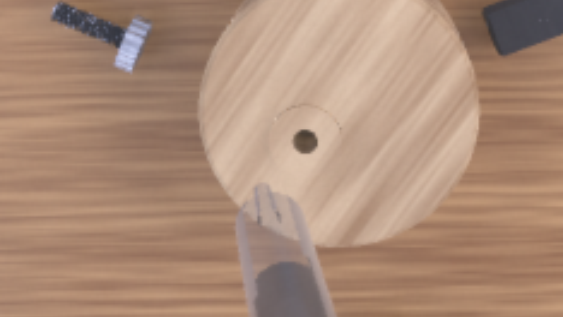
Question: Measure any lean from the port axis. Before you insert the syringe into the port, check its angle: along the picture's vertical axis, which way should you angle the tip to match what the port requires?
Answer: Down
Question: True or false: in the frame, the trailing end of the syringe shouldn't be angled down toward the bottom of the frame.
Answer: True
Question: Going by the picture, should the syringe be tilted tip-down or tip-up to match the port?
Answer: tip-down
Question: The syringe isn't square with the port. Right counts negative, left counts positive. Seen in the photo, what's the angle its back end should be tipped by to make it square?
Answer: 8.0°
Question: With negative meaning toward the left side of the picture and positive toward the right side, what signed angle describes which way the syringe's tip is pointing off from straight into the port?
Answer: -8.0°
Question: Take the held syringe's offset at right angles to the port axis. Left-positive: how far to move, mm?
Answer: -5 mm
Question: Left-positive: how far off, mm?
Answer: 5 mm
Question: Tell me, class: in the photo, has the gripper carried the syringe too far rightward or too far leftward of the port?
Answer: It has carried it too far leftward.
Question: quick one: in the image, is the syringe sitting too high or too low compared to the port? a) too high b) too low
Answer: a
